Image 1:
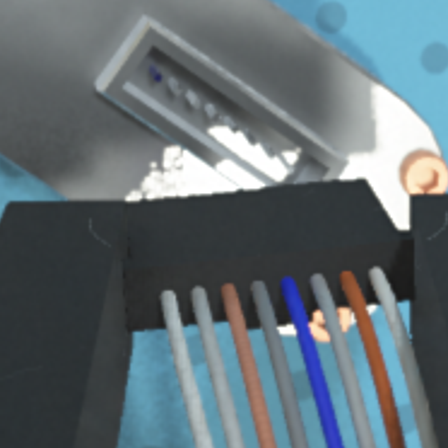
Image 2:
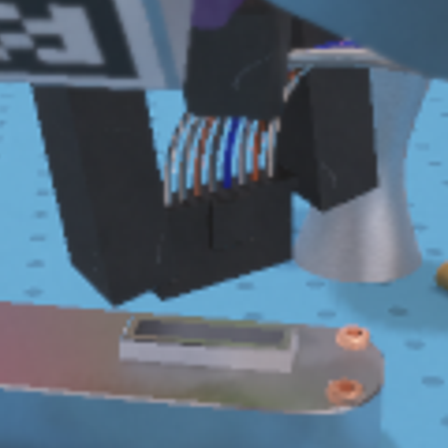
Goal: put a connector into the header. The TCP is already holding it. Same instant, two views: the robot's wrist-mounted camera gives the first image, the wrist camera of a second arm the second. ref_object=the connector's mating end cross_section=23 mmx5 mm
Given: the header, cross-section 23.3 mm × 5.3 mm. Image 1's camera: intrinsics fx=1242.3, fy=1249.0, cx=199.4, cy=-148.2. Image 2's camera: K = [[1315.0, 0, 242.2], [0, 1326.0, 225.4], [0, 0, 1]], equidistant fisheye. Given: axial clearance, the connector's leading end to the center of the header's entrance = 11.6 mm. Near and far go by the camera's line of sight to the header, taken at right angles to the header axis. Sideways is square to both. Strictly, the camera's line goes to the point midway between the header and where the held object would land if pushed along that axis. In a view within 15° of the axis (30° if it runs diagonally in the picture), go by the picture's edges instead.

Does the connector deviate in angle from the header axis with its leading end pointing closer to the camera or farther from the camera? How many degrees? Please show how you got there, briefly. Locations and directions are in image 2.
If it were straight, the connector would be seen about 66° from end-on
It's seen about 61° from end-on
Its tail end leans 66 - 61 = 5° closer to the camera, so its leading end points farther from the camera
Answer: 5 degrees farther
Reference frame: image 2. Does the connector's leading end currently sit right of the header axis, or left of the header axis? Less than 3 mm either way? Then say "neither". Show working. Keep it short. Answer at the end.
Leading end at [220, 274], header at [209, 332]
Gap along the axis ≈ 11.6 mm
Pushed straight in, it lands at [220, 344]
Its miss has a component of 10.7 px right
Scale that way ≈ 6.44 px/mm
Offset = 10.7 / 6.44 = 1.7 mm
Answer: neither
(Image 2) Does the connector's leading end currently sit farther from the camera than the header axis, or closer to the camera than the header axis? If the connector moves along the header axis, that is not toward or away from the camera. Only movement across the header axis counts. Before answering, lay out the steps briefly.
Image 2: leading end at [220, 274], header at [209, 332]
Image 1: leading end at [247, 212], header at [228, 129]
Let g be the gap along the axis, d the offset away from image 2's camera, and s the offset to the right in image 2
s ≈ 1.7 mm
In image 2 it looks 8.6 mm out along the axis: 0.9 g + 0.44 d = 8.6
In image 1 it looks -2.8 mm across the axis (right is positive): 0.87 d + 0.5 s = -2.8
Solving: g = 11.6 mm, d = -4.2 mm
Answer: closer
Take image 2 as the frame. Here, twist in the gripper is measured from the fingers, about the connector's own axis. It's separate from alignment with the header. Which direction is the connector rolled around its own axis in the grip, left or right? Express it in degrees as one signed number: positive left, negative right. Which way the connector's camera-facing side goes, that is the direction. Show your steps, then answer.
Across its leading end, its midline runs from [153, 295] to [283, 255]
Square in the fingers, that would run from [152, 295] to [284, 255]
So it's rolled about 1° right
Answer: -1
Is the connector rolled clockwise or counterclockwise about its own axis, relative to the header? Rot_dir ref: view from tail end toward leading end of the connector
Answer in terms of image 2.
counterclockwise
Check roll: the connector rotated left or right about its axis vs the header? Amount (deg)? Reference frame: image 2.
40 degrees right
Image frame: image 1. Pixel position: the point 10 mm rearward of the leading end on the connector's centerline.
[264, 261]
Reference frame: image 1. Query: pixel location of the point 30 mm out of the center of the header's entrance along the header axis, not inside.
[301, 240]
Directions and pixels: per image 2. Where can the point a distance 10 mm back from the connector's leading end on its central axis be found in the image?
[219, 214]
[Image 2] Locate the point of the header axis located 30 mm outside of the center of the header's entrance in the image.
[210, 148]
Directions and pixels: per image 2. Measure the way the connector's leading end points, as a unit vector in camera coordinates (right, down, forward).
[0.01, 0.89, 0.45]
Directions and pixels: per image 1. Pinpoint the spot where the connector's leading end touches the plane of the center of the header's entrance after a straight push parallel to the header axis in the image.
[223, 171]
